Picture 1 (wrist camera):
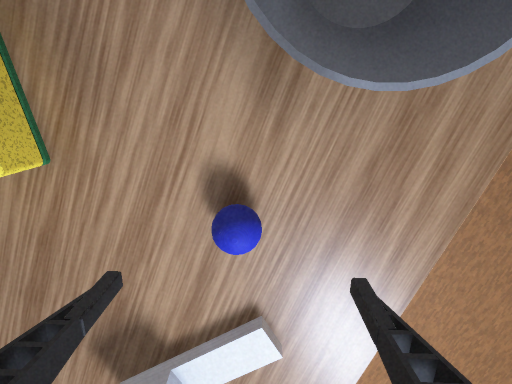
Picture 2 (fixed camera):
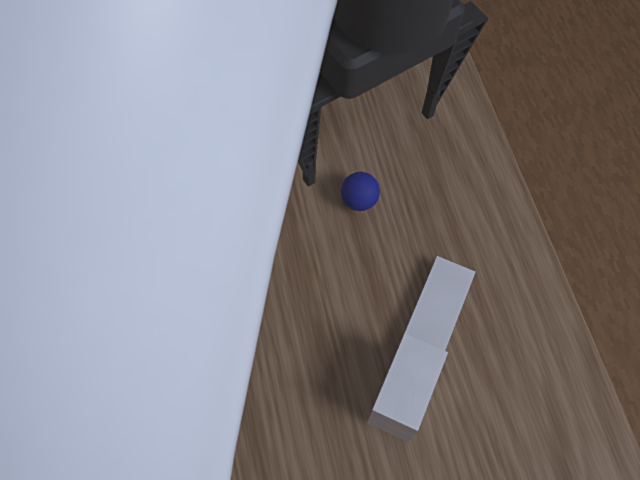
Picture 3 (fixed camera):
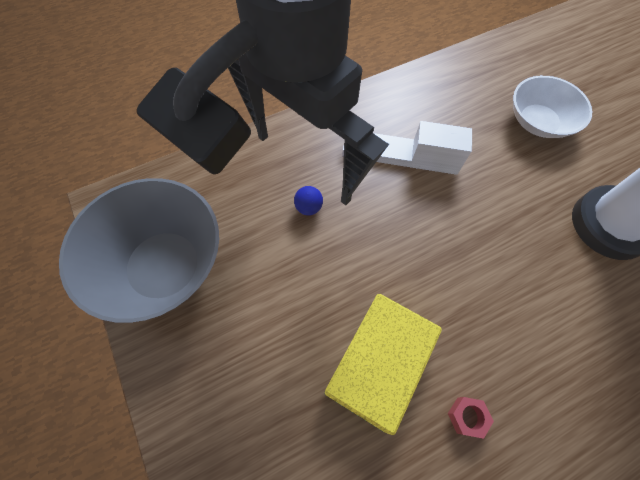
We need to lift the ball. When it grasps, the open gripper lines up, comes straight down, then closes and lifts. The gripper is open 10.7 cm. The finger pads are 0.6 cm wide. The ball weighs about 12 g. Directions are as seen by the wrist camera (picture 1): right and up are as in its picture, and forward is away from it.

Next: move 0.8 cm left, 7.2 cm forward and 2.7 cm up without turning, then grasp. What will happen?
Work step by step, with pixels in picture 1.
Open fingertips: (157, 211) and (305, 215)
Their height above the table: 0.3 cm
Way in: clear.
The fingers overlap it by 3.1 cm from their tips.
Width at the pads: 3.3 cm
Once gripped, the pads press on it about 10° from head-on.
Weight: about 12 g
Center of mass: (236, 229), 0.6 cm horizontally from the middle of where it's gripped
The pads can hold that.
Answer: It's held firmly, and lifts cleanly.

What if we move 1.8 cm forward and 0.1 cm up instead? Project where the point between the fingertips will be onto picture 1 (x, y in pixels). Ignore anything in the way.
(239, 268)

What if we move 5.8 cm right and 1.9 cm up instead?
(360, 240)

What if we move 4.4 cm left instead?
(142, 281)

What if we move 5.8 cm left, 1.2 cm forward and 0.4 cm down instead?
(125, 282)

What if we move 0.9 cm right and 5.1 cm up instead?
(256, 173)

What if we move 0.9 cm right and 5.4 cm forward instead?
(255, 256)

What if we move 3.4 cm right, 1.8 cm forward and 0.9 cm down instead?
(302, 287)

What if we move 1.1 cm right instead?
(258, 281)
